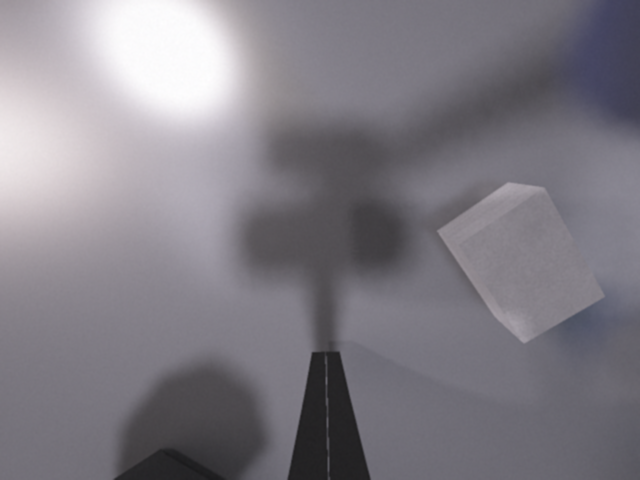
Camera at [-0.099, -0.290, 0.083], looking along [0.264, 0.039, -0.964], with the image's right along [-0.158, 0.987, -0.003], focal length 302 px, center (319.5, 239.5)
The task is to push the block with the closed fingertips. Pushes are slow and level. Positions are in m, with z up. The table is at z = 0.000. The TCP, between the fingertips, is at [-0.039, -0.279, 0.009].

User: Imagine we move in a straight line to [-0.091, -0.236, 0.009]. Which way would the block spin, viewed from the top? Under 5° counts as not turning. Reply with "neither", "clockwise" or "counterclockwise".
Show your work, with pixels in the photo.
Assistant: The push goes from [326, 374] to [525, 227].
In the photo, it goes mostly right.
The center of mass is at [515, 261]. Projected to the push's height, it's at [519, 263].
The push's line passes above the center of mass.
Pushing right, above the center of mass, turns it clockwise.
Answer: clockwise
